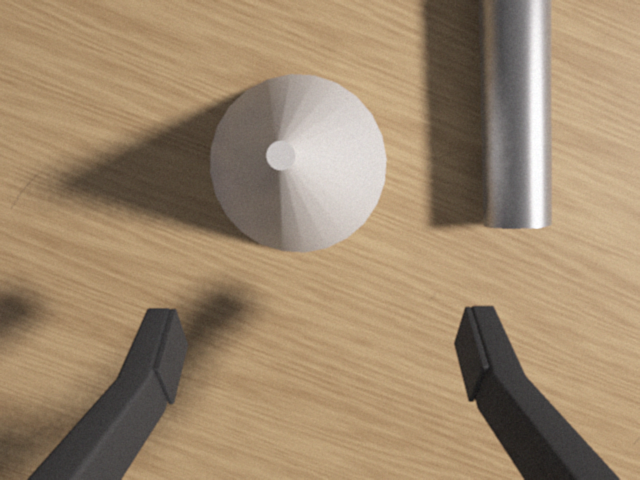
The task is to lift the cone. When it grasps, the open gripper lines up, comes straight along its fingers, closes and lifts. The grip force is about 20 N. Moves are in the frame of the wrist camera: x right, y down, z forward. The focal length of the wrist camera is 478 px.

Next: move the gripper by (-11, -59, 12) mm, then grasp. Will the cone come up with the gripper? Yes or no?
Yes

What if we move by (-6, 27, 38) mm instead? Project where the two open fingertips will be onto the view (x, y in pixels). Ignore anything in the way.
(195, 379) and (412, 377)

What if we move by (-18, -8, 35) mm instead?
(161, 288) and (382, 286)

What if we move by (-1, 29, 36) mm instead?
(208, 386) and (428, 385)

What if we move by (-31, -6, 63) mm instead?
(152, 286) and (343, 284)
